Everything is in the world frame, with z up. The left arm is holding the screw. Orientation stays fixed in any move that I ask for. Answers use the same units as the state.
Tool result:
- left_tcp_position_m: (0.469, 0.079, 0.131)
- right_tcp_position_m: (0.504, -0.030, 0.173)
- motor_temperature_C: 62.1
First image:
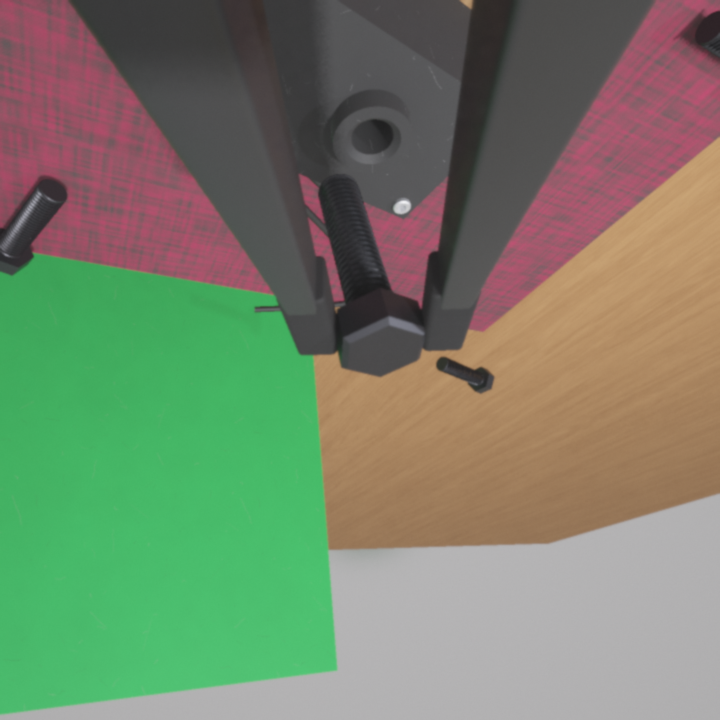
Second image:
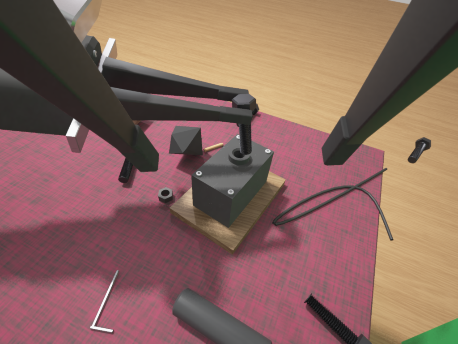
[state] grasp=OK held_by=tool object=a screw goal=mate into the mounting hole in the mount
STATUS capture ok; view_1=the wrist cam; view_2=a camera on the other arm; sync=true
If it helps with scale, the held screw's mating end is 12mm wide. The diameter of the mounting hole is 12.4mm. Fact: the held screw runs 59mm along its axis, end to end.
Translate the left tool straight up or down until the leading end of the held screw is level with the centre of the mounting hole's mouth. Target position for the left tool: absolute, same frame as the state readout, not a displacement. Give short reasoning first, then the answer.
Now at (0.469, 0.079, 0.131)
Move by (0.000, 0.000, -0.013)
x: 0.469 + 0.000 = 0.469
y: 0.079 + 0.000 = 0.079
z: 0.131 - 0.013 = 0.118
So: (0.469, 0.079, 0.118)
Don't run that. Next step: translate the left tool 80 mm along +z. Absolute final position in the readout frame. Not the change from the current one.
(0.469, 0.079, 0.211)
